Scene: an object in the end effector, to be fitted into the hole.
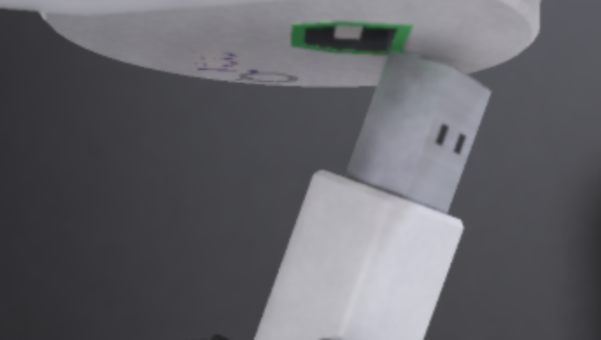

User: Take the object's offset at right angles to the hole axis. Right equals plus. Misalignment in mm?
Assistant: 7.8 mm
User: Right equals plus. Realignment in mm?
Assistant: -7.8 mm
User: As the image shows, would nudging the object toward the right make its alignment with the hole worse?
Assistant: Yes
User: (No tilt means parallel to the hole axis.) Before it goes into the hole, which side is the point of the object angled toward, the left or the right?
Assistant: It's angled toward the right.
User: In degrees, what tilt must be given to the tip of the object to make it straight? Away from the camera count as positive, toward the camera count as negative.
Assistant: +6°
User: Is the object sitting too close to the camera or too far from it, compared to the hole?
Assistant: Too far
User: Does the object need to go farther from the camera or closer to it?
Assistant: Closer to the camera, by 3.9 mm.
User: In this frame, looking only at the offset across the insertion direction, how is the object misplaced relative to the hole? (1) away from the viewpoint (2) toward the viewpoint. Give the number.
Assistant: 1
